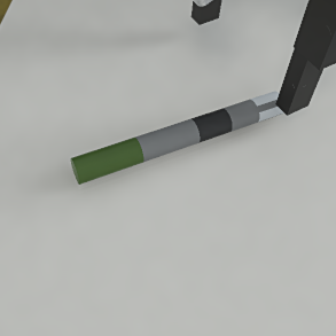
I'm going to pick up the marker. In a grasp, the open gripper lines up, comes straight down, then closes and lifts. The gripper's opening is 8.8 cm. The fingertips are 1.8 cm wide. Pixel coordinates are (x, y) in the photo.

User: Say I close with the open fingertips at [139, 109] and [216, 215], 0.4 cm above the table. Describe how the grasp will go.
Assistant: It's held firmly, and lifts cleanly.
